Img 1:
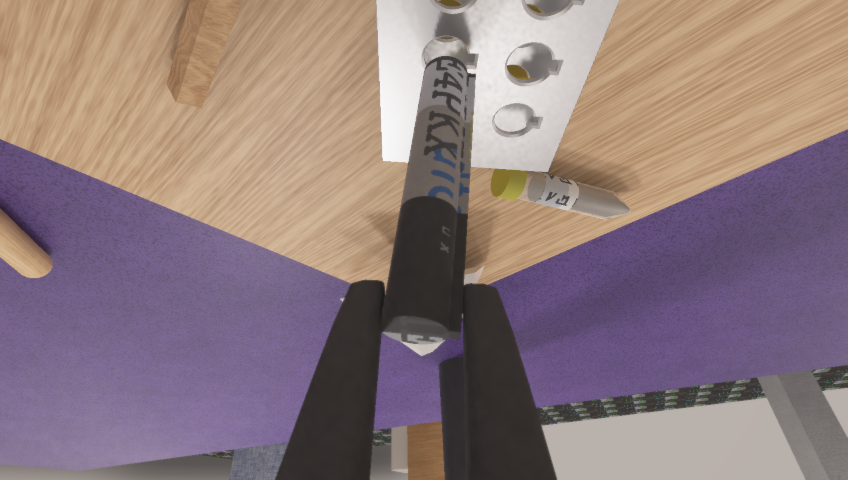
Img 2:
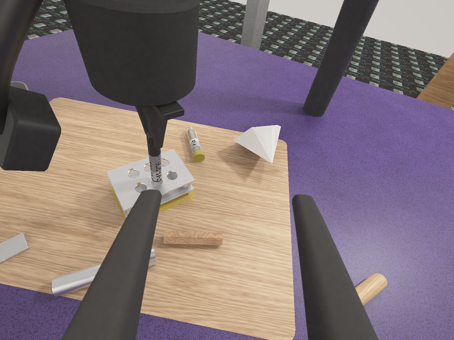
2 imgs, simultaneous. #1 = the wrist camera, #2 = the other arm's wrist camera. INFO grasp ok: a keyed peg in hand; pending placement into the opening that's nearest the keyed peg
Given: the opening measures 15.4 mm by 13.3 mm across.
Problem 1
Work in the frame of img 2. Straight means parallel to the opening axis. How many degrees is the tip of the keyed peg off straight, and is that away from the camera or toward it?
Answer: 3°, away from the camera

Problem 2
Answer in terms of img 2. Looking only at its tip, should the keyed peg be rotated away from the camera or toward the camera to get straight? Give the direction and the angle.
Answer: Toward the camera, 3°

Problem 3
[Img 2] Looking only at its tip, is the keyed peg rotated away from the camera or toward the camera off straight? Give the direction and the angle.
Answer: Away from the camera, 3°

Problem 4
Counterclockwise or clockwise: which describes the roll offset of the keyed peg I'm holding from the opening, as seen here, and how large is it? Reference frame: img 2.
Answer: Counterclockwise, 2°.

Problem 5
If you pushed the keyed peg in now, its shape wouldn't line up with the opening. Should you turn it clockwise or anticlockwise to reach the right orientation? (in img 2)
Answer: Turn it clockwise.
